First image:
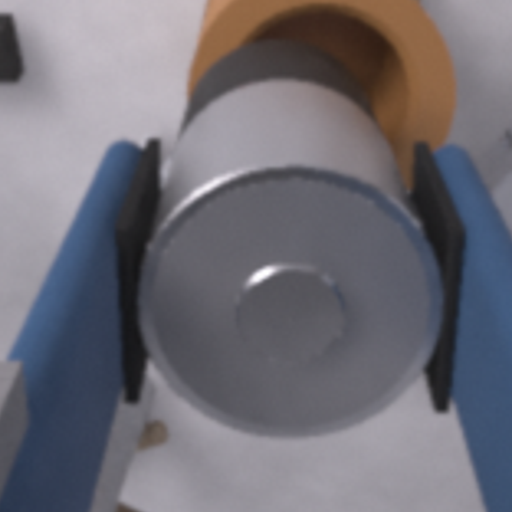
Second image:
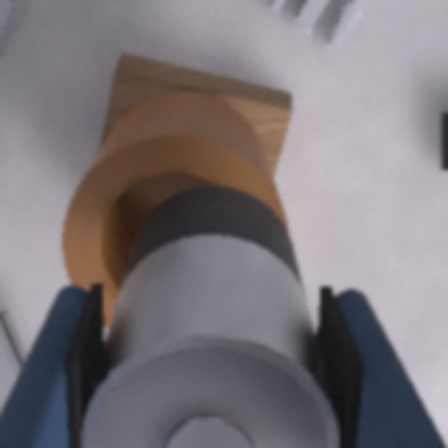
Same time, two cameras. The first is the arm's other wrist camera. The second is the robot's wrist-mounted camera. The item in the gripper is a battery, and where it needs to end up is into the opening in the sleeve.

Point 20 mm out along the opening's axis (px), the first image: (326, 138)

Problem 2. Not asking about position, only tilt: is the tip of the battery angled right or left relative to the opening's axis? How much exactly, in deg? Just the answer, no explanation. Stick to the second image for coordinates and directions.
0.7° right

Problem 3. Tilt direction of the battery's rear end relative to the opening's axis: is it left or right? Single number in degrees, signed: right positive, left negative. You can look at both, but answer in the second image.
-0.7
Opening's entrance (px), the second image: (175, 248)

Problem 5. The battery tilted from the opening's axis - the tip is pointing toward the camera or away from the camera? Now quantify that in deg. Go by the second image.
2.1° toward

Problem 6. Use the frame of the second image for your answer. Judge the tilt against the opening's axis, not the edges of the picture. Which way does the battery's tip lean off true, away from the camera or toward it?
Toward
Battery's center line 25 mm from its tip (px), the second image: (211, 320)

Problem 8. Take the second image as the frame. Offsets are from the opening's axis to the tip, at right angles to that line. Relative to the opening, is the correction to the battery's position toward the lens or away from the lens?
Away from the lens

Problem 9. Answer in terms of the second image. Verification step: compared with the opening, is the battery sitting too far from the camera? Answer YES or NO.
NO
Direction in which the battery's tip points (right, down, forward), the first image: [0.02, -0.28, 0.96]
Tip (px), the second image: (212, 263)
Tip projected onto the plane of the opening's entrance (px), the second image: (211, 242)
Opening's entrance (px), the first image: (320, 100)
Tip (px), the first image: (277, 131)
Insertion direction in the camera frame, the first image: [0.04, -0.32, 0.95]
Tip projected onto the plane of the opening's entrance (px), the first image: (277, 108)
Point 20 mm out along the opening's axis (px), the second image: (171, 283)
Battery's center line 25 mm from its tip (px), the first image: (281, 185)

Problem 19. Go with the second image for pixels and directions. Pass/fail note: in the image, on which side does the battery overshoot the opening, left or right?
Right

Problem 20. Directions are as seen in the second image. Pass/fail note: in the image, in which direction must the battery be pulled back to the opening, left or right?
Left

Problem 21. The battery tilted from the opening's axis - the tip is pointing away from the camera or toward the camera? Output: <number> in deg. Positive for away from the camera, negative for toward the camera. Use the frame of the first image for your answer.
2.0
